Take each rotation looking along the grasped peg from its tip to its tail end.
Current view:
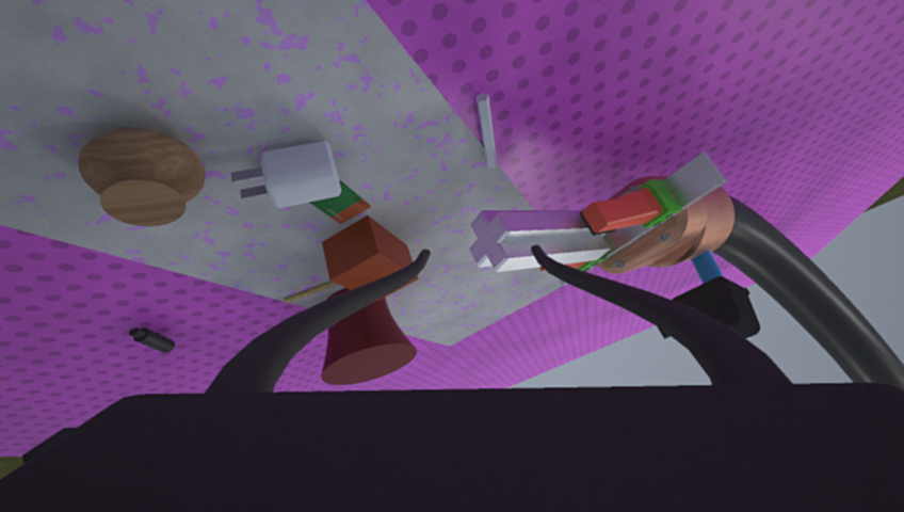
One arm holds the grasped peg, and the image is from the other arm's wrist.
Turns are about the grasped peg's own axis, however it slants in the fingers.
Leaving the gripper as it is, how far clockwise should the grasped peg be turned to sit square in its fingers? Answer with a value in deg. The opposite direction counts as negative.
5.8
